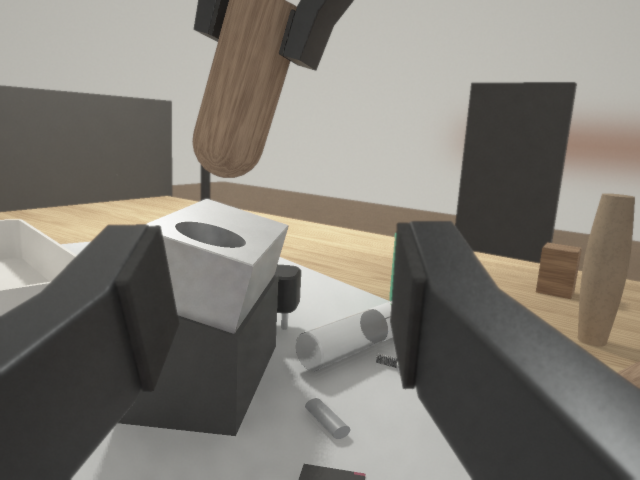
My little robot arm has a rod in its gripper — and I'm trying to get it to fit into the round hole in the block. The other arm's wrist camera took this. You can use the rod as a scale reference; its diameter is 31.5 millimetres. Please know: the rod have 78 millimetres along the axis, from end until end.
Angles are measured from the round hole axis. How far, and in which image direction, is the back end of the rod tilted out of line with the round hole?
2° to the right
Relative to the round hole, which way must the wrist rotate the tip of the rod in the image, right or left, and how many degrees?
Right, 2 degrees
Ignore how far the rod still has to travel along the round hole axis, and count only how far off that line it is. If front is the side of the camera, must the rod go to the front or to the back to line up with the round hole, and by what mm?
To the front, 4 mm.
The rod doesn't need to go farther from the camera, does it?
No, it doesn't.
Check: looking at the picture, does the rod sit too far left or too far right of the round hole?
Too far left
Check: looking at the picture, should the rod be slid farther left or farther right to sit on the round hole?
Farther right
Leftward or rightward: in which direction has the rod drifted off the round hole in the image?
Leftward
